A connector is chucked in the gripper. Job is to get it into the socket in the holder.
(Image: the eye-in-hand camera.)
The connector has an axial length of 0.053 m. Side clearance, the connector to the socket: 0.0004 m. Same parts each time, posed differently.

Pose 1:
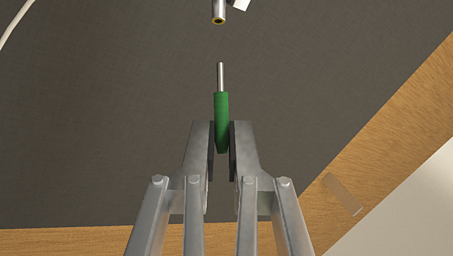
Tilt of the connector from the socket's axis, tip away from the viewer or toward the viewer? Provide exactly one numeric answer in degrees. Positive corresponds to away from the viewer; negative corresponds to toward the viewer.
-3

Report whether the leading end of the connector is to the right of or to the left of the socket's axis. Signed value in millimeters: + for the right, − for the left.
1.4

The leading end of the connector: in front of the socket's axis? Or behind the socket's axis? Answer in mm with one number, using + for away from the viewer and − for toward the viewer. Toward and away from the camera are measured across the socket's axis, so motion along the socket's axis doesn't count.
1.9
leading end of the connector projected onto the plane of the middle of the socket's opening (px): (220, 22)

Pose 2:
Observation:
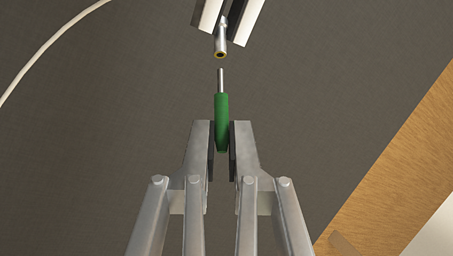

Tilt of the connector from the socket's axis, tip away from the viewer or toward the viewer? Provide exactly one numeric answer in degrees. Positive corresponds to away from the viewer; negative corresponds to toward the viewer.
0

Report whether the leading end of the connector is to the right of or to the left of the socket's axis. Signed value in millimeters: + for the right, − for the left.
0.0

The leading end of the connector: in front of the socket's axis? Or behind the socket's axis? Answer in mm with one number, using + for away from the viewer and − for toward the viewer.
0.0
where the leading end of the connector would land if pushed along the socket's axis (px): (220, 54)

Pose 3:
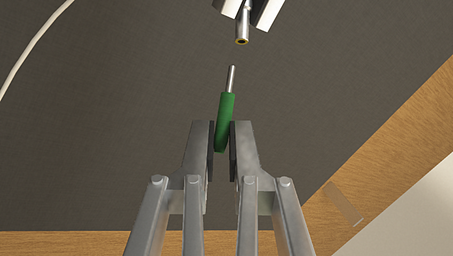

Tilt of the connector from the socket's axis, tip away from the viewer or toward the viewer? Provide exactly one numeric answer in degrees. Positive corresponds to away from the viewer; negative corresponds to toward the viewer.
3

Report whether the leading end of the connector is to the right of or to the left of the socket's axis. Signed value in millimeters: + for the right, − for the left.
-4.9

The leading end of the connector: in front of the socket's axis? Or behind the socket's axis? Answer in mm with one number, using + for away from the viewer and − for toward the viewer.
1.9
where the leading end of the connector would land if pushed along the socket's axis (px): (233, 42)

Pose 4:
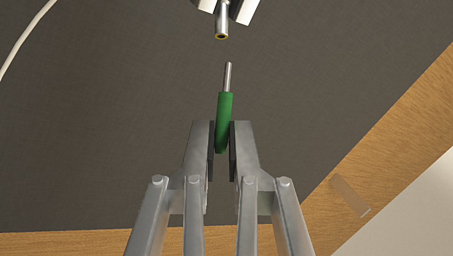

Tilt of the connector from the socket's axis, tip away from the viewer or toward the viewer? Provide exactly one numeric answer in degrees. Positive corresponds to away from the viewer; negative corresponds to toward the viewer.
-5

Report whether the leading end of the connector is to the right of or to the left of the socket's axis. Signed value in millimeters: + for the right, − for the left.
4.6

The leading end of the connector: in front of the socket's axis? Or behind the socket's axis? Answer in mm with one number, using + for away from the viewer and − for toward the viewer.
-2.6
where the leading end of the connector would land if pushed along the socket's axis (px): (229, 34)

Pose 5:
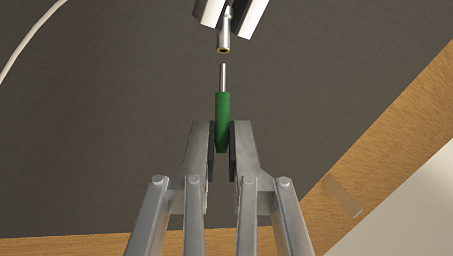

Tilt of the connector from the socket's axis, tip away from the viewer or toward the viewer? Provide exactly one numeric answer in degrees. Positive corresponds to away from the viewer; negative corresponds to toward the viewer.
0

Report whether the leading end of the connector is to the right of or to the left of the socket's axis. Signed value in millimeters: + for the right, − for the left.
0.0

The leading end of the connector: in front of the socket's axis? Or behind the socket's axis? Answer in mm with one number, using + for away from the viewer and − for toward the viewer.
0.0
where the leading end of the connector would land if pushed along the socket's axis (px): (223, 50)

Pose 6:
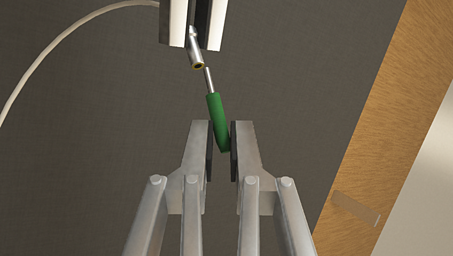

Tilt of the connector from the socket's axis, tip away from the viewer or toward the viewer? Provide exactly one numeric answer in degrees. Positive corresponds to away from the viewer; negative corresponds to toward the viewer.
-3

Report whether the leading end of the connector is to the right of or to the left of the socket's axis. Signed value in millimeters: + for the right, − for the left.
4.3

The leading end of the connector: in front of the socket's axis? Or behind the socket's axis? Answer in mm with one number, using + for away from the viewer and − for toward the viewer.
0.5
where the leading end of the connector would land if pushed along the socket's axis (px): (204, 64)

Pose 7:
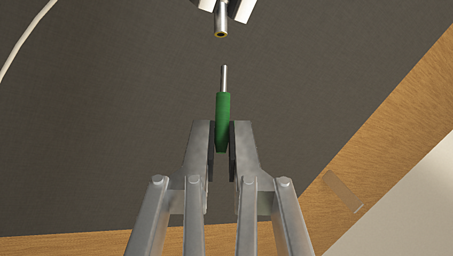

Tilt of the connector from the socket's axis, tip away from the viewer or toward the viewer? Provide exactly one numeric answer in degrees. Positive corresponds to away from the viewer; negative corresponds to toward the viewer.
5

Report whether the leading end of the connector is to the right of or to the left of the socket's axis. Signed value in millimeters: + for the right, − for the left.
1.9

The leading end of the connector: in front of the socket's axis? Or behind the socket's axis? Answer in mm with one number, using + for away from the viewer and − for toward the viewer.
-0.6
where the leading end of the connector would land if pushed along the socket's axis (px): (223, 34)

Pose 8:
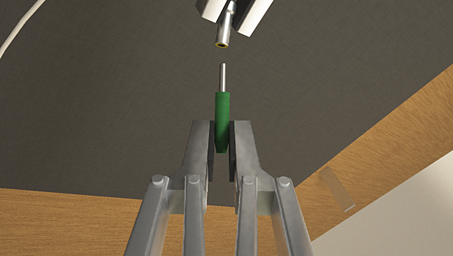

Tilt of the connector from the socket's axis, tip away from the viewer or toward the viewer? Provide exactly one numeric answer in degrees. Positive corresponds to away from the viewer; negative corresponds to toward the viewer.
5

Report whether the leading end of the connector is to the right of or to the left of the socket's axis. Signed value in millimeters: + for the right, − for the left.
2.5

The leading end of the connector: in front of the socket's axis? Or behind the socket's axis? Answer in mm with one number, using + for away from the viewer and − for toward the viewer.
-4.4
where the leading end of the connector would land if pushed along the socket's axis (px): (225, 43)
